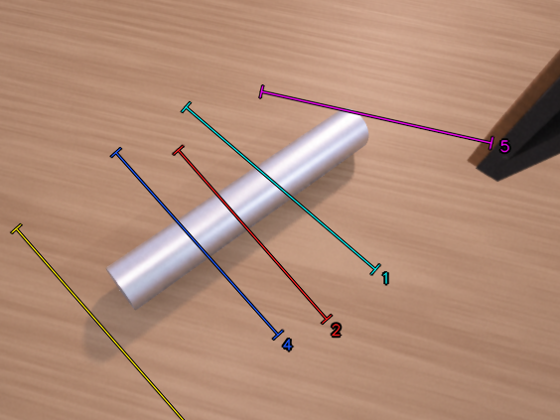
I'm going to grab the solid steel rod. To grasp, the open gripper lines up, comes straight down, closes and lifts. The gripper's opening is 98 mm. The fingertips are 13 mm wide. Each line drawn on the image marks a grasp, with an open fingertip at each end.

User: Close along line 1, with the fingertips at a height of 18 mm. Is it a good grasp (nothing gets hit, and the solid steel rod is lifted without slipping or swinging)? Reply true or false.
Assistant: false
